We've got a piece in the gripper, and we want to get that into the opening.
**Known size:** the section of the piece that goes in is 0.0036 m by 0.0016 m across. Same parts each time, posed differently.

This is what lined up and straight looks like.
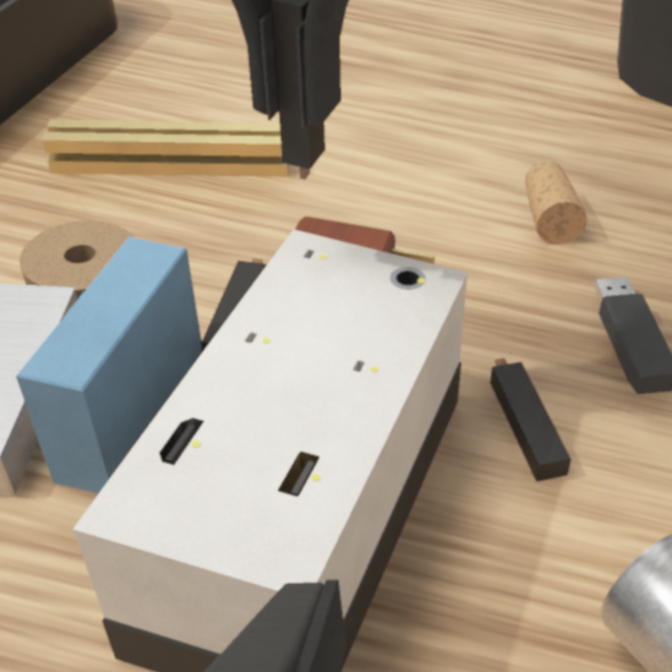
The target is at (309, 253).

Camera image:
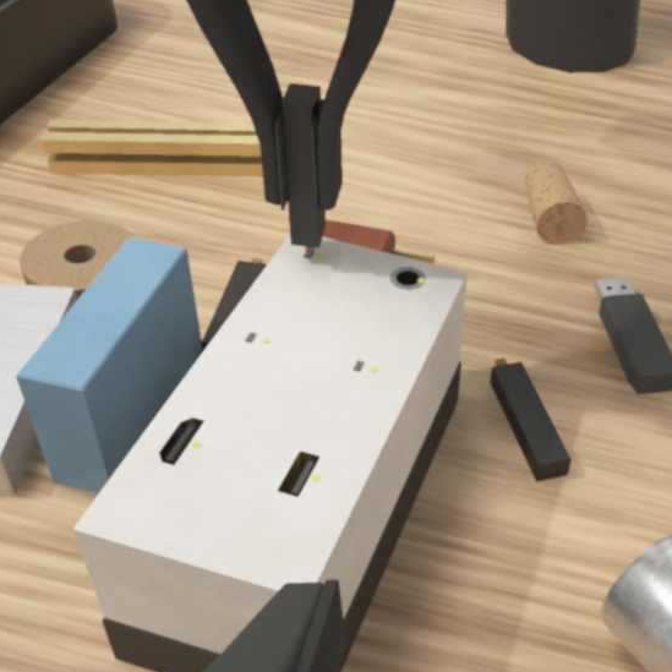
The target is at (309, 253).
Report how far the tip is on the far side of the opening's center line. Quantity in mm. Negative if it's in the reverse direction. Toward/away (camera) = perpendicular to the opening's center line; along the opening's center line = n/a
0.2

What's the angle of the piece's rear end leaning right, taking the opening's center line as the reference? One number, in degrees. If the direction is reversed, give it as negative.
0

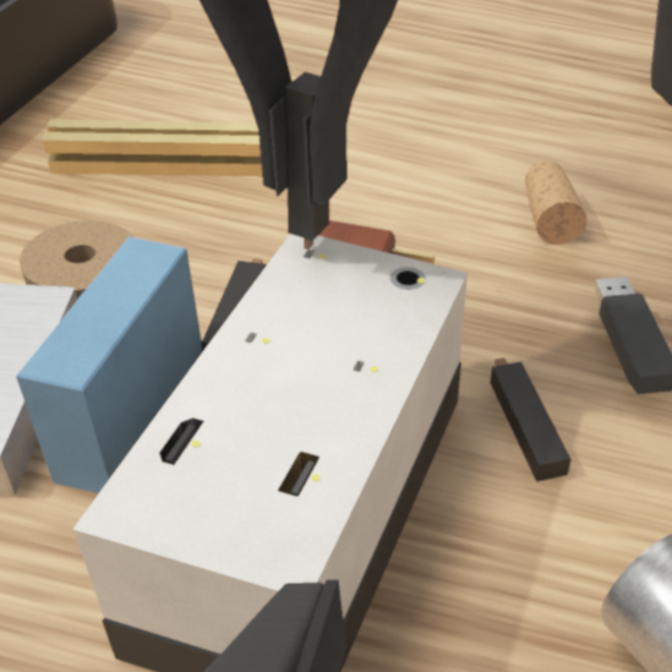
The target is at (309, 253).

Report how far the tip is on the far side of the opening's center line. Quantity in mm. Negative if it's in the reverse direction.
1.4

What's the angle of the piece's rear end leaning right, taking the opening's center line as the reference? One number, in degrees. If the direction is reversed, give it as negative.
3

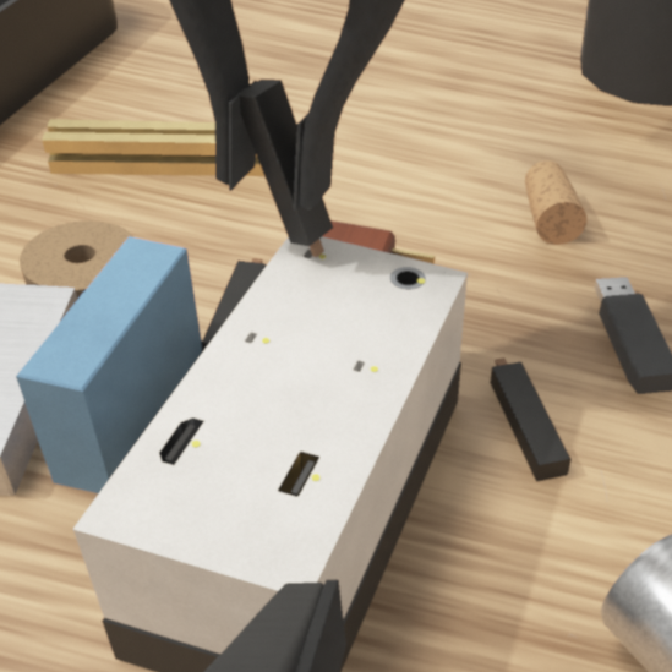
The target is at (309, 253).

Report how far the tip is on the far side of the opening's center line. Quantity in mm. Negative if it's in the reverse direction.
-1.3

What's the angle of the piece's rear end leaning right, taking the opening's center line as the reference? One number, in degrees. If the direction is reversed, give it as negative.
-16

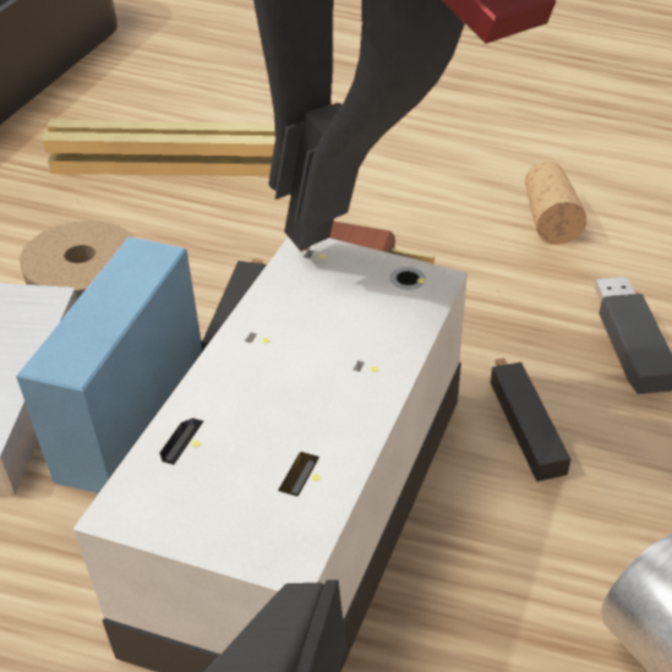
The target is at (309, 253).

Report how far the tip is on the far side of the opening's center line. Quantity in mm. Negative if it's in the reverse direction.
0.3

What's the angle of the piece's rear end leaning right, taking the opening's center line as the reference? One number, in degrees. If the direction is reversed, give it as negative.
10

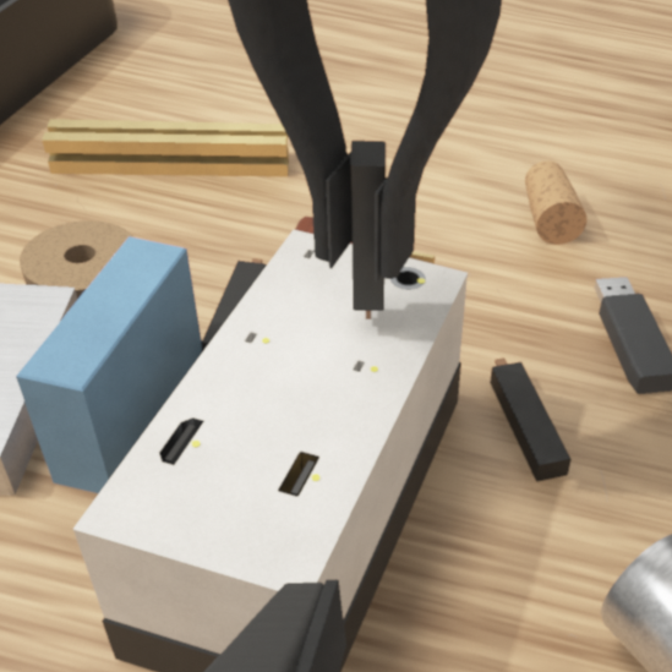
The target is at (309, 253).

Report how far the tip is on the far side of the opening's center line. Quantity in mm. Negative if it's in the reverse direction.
-29.2

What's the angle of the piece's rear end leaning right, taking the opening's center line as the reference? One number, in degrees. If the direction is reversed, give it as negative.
0

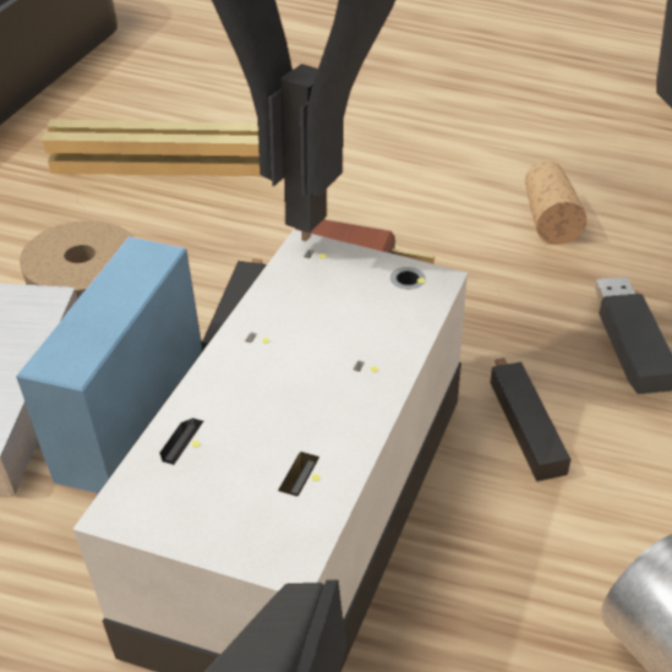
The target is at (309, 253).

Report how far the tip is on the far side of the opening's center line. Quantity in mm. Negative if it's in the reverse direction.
3.4

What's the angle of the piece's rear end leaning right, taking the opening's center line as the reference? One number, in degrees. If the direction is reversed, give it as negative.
2

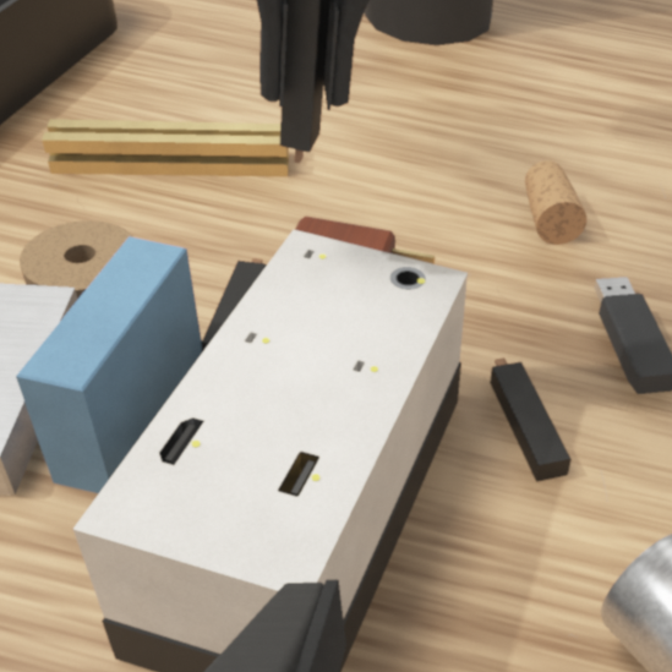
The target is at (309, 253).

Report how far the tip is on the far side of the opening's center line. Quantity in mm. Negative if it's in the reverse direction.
1.3

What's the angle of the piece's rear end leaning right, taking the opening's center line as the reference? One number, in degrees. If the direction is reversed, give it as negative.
6
